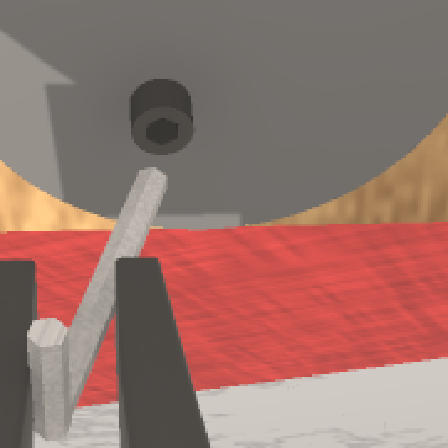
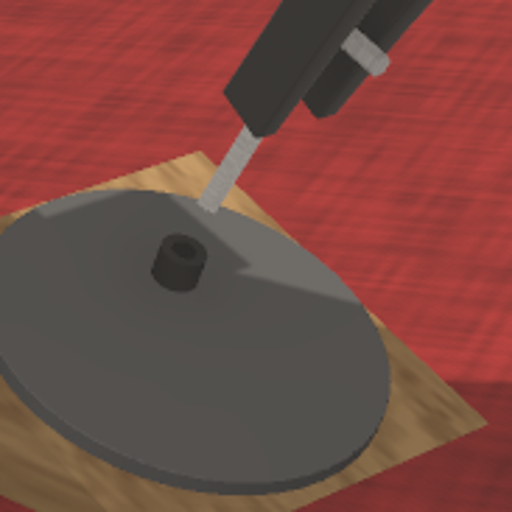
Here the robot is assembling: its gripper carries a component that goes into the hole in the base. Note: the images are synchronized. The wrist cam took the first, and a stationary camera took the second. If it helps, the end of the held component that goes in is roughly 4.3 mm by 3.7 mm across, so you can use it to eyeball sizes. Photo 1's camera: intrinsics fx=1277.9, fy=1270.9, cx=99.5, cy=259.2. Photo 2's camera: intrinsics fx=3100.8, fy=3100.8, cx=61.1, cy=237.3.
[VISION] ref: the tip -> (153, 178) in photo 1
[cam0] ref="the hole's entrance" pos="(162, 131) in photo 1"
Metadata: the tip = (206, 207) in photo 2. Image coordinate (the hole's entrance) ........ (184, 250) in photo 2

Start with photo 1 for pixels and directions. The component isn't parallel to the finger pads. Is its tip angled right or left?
Right
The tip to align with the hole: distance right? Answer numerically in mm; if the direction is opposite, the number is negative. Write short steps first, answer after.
Tip at (153, 178), hole at (162, 131)
Gap along the axis ≈ 9.2 mm
Pushed straight in, it lands at (150, 132)
Its miss has a component of 12.2 px left
Scale that way ≈ 7.47 px/mm
Offset = 12.2 / 7.47 = 1.6 mm
So: +1.6
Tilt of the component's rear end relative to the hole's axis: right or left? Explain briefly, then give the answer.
Tip at (153, 178)
30 mm back along its center line: (80, 348)
If it were straight, that would be at (166, 356)
The difference has a component of 85.5 px left
At about 8.83 px/mm, that's 85.5 / 8.83 = 9.7 mm
Its rear end leans asin(9.7 / 30) = 19° that way, so its tip points right
So: Left
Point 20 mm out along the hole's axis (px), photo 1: (171, 236)
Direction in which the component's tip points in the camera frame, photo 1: [0.30, -0.69, 0.66]
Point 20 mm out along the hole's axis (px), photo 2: (217, 162)
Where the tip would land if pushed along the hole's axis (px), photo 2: (191, 247)
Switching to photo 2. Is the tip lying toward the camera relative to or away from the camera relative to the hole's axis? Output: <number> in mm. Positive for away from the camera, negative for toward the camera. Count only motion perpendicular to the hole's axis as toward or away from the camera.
+1.4
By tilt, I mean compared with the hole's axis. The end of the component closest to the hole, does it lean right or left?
It leans left.
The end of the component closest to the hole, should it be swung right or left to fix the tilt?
It should be swung right.
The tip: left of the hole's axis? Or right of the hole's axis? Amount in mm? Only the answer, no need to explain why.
Right, 0.9 mm
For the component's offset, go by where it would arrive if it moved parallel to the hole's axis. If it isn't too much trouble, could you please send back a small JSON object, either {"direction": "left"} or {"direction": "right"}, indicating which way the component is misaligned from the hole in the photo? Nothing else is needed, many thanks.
{"direction": "right"}
